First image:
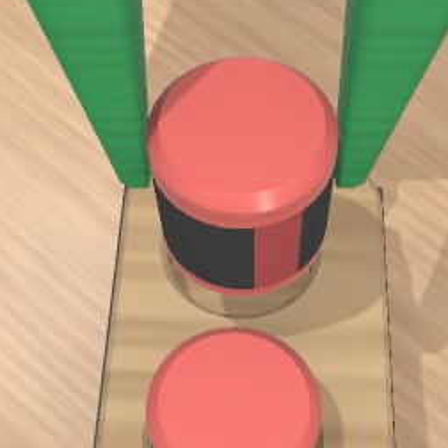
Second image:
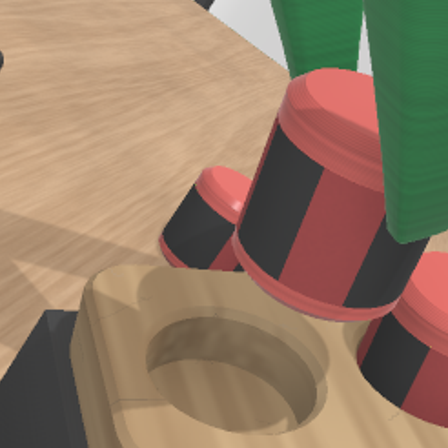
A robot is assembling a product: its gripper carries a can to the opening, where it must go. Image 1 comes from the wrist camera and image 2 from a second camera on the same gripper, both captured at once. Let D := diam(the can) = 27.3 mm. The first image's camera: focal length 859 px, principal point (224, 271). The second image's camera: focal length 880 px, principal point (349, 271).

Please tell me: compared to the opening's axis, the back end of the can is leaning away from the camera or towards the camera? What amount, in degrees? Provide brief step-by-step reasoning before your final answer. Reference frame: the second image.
Leading end at (313, 273)
20 mm back along its center line: (360, 164)
If it were straight, that would be at (357, 161)
The difference has a component of 1.1 px towards the camera
At about 2.64 px/mm, that's 1.1 / 2.64 = 0.4 mm
Its back end leans asin(0.4 / 20) = 1° that way, so its leading end points away from the camera
Answer: 1° towards

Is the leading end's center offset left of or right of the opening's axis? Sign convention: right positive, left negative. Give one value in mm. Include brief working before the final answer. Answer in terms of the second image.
Leading end at (313, 273), opening at (236, 365)
Gap along the axis ≈ 18.7 mm
Pushed straight in, it lands at (277, 364)
Its miss has a component of 38.1 px right
Scale that way ≈ 6.15 px/mm
Offset = 38.1 / 6.15 = 6.2 mm
Answer: 6.2

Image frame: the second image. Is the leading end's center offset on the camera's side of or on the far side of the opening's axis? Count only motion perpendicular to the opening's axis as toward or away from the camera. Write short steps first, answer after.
The second image: leading end at (313, 273), opening at (236, 365)
The first image: leading end at (244, 228), opening at (240, 245)
Let g be the gap along the axis, d the offset away from the second image's camera, and s the offset to the right in the second image
s ≈ 6.2 mm
In the second image it looks 17.3 mm out along the axis: 0.8 g + 0.6 d - 0.02 s = 17.3
In the first image it looks 0.5 mm across the axis (right is positive): 0.86 d - 0.51 s = 0.5
Solving: g = 18.6 mm, d = 4.3 mm
Answer: far side
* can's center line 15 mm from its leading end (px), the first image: (243, 178)
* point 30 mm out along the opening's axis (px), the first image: (244, 152)
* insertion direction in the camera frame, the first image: [0.00, 0.47, 0.88]
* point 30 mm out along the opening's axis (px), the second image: (293, 208)
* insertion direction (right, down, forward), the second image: [-0.34, 0.81, 0.48]
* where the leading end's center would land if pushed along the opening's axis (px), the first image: (242, 279)
